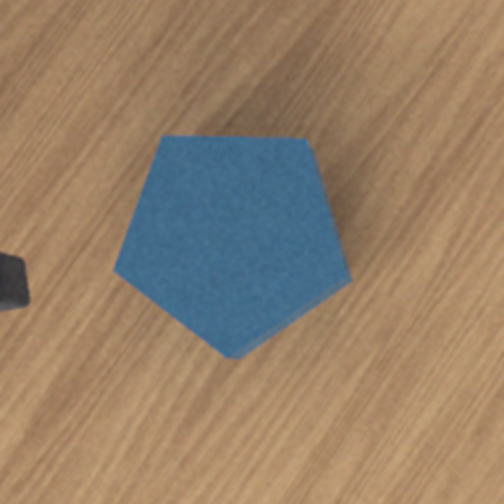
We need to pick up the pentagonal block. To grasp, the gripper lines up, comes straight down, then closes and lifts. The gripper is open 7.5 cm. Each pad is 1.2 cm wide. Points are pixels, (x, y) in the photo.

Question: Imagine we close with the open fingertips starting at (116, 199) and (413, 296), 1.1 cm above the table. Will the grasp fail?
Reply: No.
